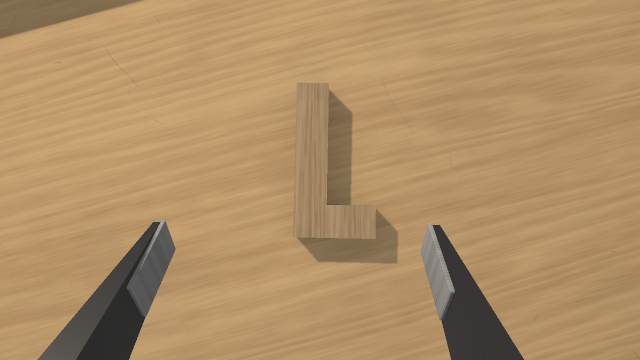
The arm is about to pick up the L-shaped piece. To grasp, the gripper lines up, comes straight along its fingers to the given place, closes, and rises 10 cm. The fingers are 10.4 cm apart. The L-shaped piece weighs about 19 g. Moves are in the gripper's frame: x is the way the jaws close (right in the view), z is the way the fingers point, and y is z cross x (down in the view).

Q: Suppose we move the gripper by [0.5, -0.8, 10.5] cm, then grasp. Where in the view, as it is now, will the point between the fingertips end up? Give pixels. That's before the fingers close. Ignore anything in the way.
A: [314, 106]

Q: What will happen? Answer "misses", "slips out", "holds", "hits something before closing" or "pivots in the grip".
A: holds
